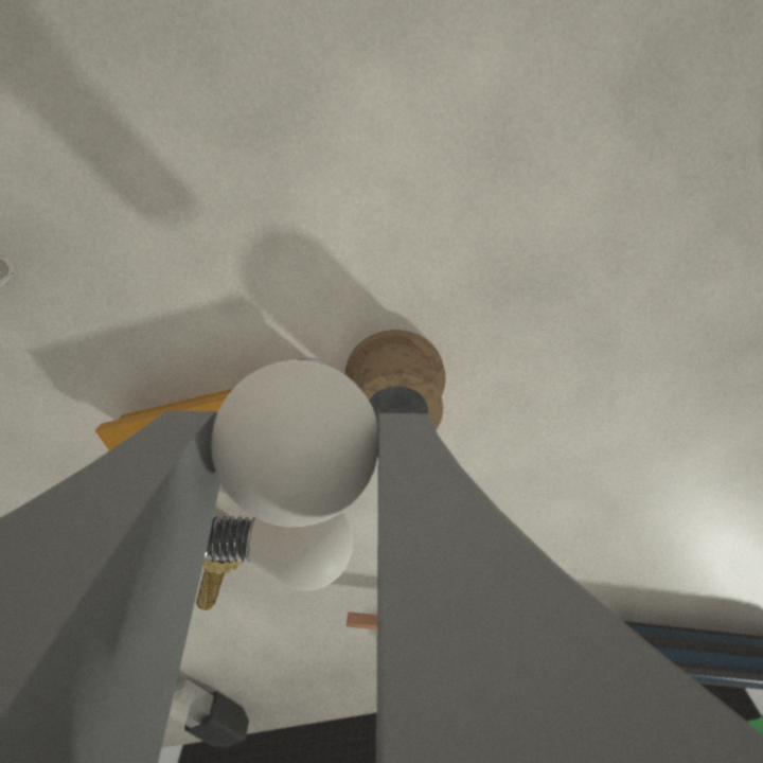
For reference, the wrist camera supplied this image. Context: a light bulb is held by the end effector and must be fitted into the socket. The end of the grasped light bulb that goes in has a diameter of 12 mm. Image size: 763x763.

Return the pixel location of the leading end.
(310, 385)
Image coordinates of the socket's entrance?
(396, 412)
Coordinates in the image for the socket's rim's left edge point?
(365, 410)
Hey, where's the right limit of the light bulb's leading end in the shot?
(339, 386)
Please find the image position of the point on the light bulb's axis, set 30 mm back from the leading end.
(295, 452)
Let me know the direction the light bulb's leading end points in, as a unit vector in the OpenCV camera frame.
[-0.07, -0.31, 0.95]
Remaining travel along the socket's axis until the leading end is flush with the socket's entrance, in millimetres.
3 mm
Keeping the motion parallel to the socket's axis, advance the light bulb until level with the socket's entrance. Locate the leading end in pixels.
(312, 376)
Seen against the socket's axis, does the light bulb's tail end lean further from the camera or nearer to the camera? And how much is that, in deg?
nearer, 13.0 degrees
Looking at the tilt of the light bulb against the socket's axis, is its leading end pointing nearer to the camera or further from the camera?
further
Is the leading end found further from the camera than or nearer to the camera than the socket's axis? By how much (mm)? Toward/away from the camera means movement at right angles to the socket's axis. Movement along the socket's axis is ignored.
nearer, 7 mm
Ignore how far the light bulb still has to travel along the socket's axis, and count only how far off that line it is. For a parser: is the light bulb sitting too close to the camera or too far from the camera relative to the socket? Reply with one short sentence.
It is too close to the camera.
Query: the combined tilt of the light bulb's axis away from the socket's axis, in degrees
13.2 degrees
